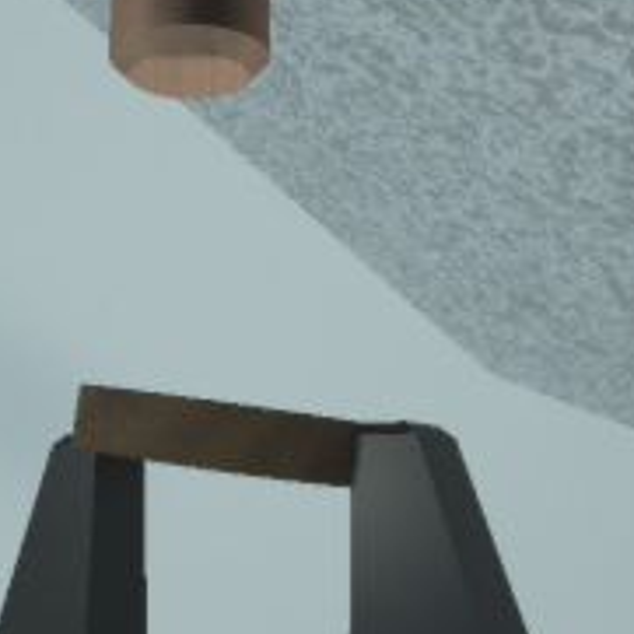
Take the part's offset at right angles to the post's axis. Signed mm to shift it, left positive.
4.4 mm

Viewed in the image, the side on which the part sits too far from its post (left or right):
Right

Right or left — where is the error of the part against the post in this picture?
Right

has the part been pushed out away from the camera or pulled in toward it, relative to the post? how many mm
pushed out away from the camera, 4.6 mm

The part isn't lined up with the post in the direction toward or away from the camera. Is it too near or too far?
Too far

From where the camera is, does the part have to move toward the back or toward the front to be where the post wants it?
front

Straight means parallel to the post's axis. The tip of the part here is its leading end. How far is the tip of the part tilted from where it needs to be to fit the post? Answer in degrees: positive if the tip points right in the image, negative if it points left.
+7°

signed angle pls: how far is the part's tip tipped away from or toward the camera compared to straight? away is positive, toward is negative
-5°

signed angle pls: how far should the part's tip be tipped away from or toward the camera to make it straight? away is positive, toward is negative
+5°
